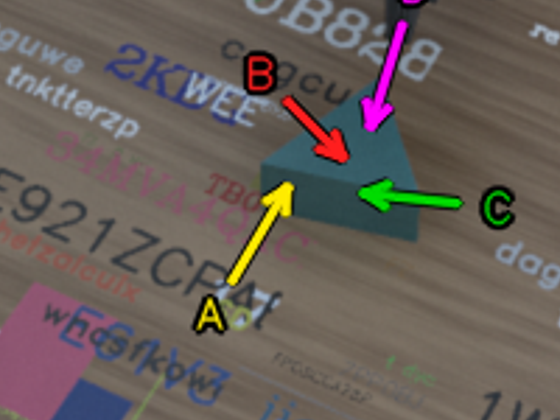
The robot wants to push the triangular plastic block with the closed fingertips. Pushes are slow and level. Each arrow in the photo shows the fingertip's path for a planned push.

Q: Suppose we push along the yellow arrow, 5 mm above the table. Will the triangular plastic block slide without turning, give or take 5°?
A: No
